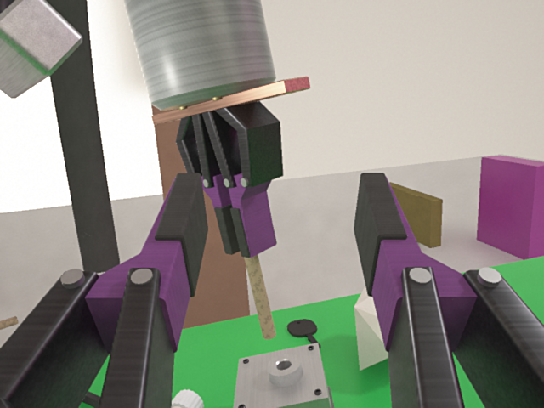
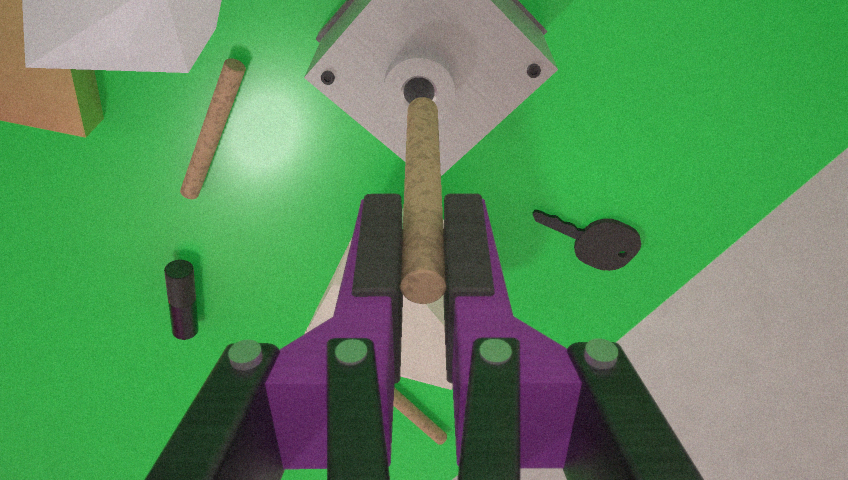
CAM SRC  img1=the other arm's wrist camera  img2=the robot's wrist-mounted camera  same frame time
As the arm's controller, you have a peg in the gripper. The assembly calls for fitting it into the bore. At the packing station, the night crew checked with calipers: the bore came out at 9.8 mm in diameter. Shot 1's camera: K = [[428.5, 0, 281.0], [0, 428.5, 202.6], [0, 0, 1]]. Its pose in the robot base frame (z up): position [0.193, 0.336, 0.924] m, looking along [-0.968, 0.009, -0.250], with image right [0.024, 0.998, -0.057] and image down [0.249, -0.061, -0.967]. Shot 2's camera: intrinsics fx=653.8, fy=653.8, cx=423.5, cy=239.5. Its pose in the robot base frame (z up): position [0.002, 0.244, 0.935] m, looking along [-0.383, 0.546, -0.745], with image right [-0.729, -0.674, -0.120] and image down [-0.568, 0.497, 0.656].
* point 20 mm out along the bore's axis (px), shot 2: [417, 120]
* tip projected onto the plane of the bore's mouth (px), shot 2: [423, 80]
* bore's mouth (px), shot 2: [419, 93]
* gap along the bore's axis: 23 mm
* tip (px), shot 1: [269, 336]
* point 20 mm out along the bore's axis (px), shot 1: [277, 337]
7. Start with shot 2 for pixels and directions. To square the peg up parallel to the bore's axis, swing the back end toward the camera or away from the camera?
toward
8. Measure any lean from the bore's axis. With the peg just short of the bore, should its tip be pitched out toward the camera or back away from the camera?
Back away from the camera
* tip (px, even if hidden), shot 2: [422, 110]
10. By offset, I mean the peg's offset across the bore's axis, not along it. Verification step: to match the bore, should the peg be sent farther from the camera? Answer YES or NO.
YES
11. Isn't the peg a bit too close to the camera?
Yes
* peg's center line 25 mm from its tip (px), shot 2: [422, 154]
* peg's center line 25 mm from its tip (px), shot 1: [261, 300]
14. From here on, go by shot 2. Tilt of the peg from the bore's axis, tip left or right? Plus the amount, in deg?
left, 1.1°
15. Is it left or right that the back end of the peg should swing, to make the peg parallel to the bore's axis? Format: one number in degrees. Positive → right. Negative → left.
-1.1
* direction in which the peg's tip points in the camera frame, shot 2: [0.00, -0.60, 0.80]
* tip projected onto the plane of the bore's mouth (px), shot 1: [277, 367]
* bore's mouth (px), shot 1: [283, 364]
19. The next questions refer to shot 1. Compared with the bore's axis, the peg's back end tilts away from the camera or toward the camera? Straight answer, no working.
away
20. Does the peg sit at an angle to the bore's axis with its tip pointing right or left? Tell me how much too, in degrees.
left, 0.8°
